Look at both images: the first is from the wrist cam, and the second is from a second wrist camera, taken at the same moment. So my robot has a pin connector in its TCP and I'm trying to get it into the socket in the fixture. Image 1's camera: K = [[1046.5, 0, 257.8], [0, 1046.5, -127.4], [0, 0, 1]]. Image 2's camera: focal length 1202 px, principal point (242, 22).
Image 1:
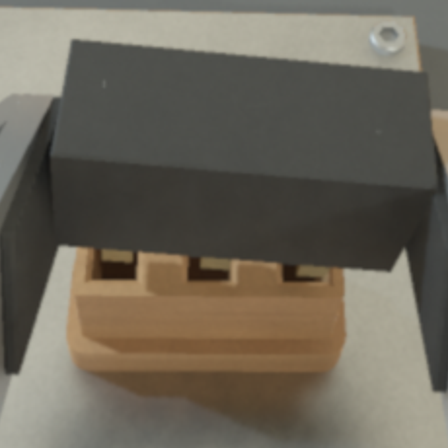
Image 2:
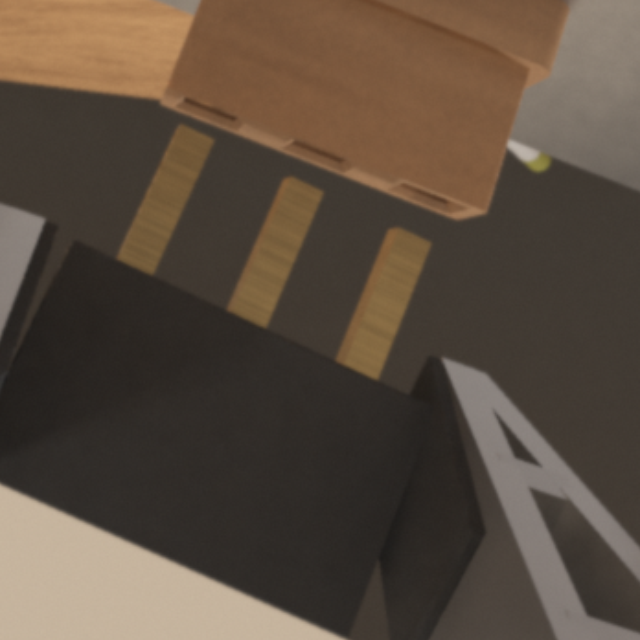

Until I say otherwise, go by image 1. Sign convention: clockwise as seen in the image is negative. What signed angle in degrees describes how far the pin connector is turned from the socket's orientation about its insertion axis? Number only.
-2.4
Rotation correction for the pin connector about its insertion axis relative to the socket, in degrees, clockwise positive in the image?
-2.4
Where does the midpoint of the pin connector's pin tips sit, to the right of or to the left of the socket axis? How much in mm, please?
right, 0.7 mm
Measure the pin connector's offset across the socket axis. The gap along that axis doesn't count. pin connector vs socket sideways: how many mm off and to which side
0.7 mm, right
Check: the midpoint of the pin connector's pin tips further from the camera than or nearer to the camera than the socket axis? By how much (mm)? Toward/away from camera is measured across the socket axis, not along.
nearer, 1.1 mm
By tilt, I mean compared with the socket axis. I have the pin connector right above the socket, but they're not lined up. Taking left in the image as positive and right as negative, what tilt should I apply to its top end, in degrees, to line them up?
3.8°
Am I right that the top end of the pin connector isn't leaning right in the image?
No
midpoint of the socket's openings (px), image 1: (210, 256)
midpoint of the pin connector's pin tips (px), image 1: (215, 254)
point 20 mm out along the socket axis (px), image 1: (214, 187)
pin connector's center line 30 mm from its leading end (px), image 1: (242, 139)
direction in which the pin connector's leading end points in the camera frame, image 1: [-0.12, 0.66, 0.74]
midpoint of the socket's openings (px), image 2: (318, 156)
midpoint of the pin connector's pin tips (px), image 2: (303, 185)
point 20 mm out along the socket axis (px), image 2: (251, 346)
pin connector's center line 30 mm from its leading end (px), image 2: (177, 476)
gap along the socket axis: 3.5 mm
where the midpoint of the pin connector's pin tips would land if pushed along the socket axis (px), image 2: (315, 152)
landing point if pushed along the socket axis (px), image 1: (214, 265)
